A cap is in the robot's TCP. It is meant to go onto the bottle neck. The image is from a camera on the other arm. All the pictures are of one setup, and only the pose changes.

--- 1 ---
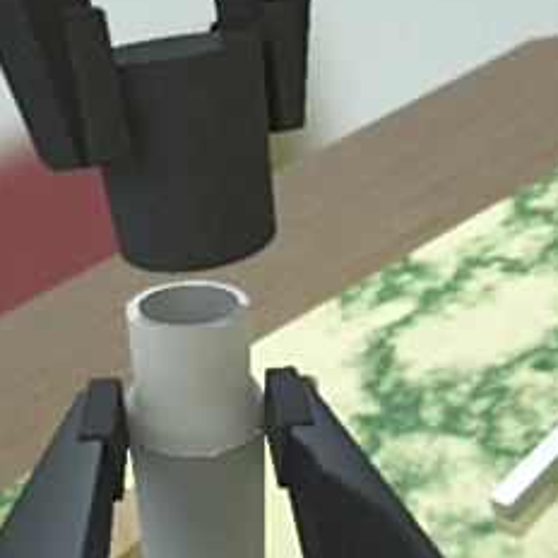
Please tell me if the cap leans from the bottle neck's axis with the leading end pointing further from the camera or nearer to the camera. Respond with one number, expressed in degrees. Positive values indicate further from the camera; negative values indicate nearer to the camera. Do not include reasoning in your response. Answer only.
4

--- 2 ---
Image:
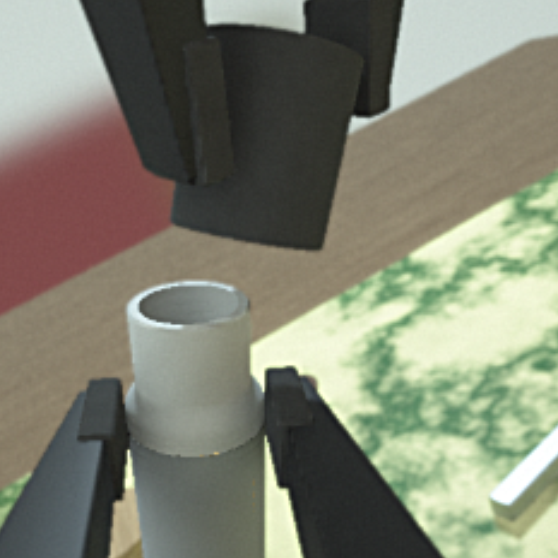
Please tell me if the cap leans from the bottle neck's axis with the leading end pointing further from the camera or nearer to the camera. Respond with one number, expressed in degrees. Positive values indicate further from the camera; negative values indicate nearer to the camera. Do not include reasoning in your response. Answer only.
-12

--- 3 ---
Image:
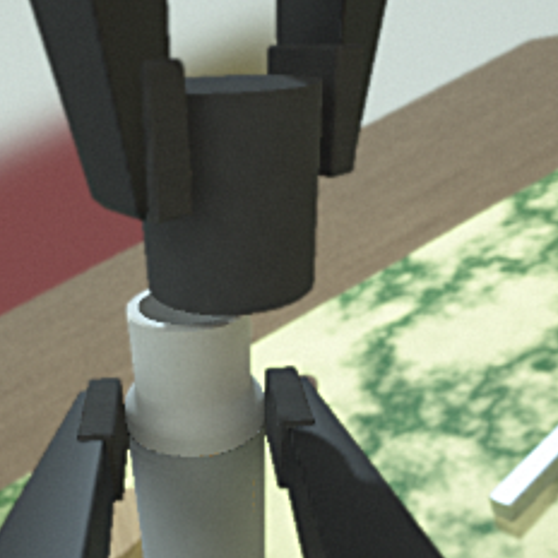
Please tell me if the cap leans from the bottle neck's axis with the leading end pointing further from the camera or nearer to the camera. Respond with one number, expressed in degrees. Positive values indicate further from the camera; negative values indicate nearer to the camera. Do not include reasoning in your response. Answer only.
0

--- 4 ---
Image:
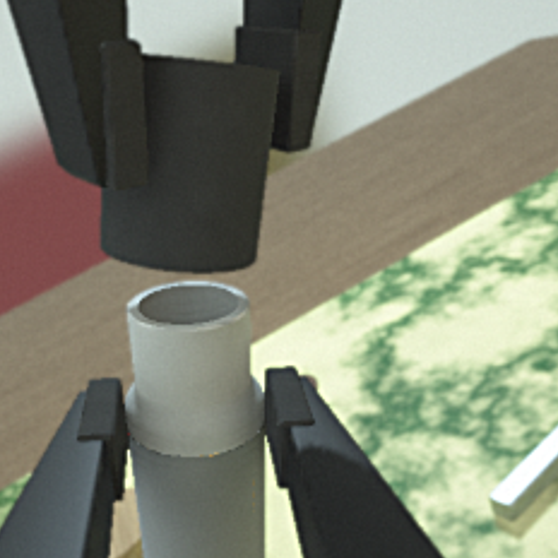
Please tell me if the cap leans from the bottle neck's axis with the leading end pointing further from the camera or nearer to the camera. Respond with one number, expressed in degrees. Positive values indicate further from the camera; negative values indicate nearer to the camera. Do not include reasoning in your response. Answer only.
-5

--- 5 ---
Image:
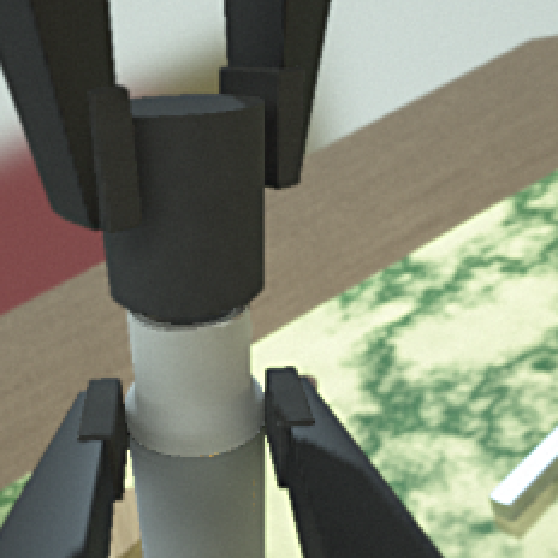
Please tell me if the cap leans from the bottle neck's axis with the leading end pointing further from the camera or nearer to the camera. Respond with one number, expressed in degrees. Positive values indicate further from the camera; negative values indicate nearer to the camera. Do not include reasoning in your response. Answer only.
0

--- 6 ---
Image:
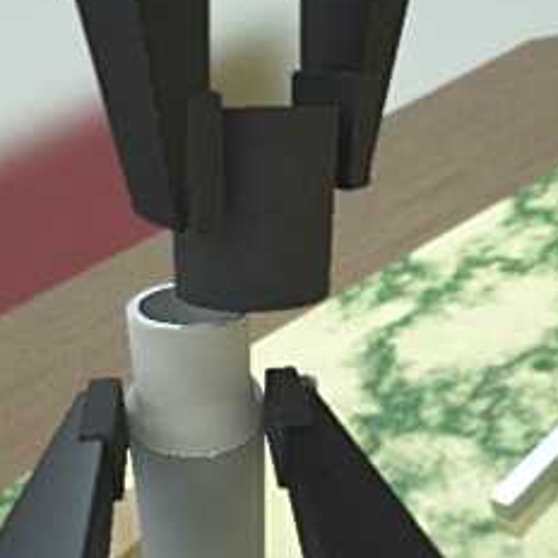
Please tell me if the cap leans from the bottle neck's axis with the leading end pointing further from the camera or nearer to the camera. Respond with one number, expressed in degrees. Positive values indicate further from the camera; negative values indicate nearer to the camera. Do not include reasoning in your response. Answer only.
-8

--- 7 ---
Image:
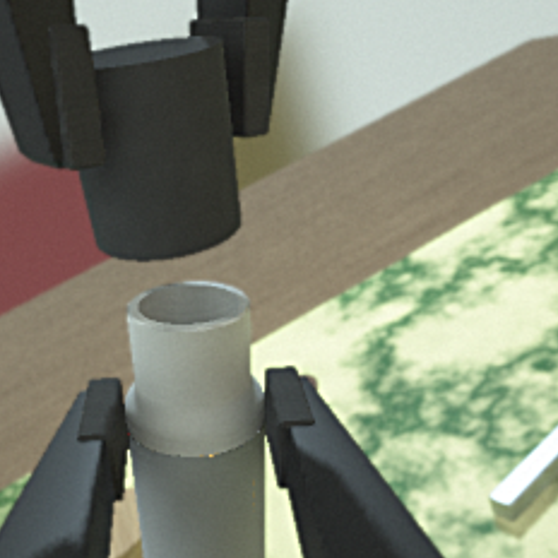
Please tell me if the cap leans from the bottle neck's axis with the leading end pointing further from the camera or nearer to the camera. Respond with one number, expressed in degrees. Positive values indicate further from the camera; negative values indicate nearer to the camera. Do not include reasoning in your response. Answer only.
4

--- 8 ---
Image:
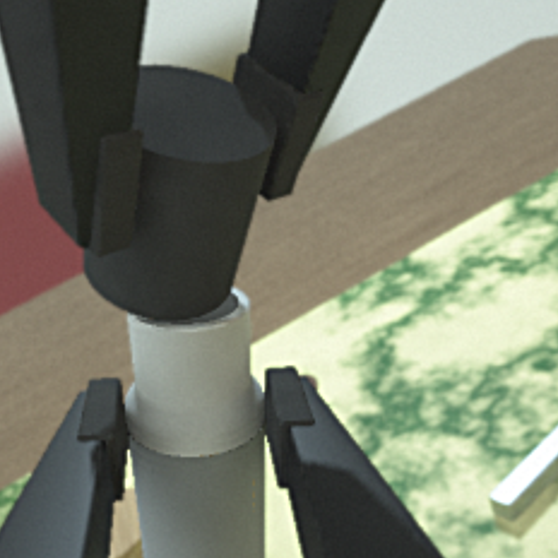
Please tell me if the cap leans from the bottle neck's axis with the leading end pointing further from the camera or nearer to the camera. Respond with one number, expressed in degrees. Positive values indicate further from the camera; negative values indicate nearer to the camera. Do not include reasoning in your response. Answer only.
21
